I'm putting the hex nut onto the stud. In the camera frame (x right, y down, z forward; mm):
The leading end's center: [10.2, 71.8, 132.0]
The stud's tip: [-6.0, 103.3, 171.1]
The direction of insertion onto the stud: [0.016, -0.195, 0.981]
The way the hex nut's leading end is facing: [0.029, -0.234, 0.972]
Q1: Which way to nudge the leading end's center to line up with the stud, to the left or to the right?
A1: Left
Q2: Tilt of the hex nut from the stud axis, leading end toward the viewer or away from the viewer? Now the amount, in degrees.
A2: Toward, 2.3 degrees
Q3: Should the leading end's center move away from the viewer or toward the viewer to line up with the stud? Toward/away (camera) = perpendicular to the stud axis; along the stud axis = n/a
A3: Away
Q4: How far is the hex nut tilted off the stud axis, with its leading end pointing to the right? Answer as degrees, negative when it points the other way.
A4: 0.7
